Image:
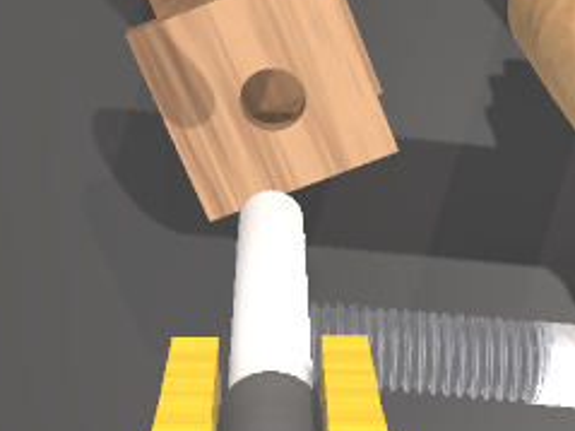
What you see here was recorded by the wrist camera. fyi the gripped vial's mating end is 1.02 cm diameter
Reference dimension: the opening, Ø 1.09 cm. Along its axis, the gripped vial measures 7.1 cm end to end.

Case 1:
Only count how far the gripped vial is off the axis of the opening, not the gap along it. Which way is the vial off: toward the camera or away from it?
Away from the camera, 16 mm.
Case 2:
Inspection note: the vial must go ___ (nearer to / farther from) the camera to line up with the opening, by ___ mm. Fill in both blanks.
Nearer to, 16 mm
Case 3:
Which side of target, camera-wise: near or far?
Far.
